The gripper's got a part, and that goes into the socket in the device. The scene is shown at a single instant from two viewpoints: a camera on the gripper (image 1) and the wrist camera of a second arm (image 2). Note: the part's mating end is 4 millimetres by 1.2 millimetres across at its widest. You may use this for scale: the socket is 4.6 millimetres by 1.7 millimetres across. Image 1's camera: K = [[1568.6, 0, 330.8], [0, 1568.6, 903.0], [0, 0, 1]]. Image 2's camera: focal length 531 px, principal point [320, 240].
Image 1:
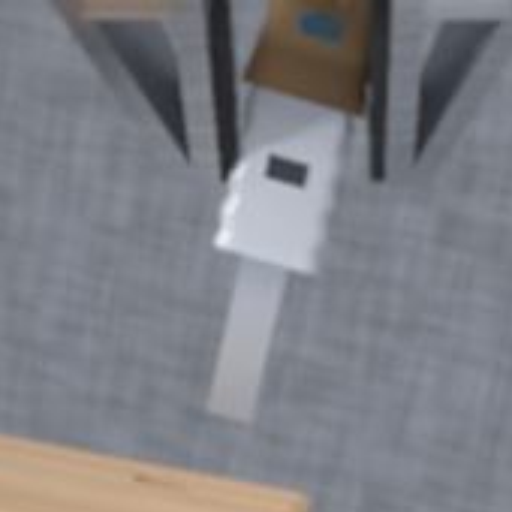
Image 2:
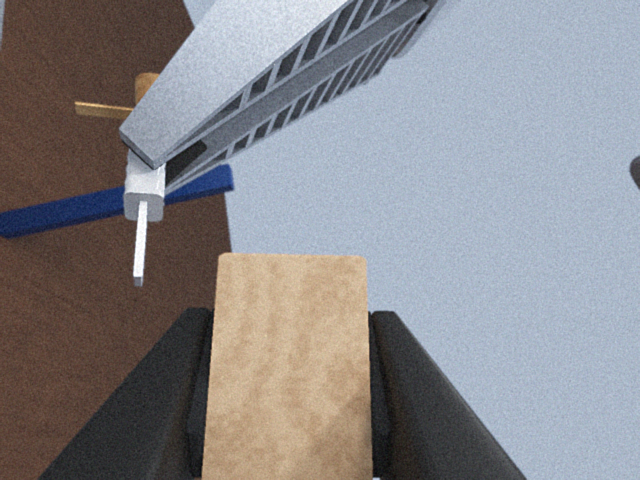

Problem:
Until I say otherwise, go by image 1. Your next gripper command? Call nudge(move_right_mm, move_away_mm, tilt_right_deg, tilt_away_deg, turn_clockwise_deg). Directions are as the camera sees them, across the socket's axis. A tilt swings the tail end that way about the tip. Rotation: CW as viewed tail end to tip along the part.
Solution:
nudge(-5.1, -19.2, -8, -3, 13)

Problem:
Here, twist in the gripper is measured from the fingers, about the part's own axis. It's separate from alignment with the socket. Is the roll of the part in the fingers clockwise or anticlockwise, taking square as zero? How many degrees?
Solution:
anticlockwise, 1 degree
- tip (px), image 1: [228, 416]
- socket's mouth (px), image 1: [162, 482]
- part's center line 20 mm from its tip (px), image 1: [283, 182]
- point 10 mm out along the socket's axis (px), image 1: [171, 354]
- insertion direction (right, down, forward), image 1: [-0.12, 0.84, 0.53]
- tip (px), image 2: [138, 281]
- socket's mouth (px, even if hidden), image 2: [261, 287]
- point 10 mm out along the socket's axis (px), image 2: [264, 230]
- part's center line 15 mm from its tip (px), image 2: [144, 202]
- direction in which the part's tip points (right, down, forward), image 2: [0.09, 0.88, -0.47]
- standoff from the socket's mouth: 0.7 mm
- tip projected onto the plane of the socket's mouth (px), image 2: [137, 285]
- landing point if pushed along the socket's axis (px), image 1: [227, 423]
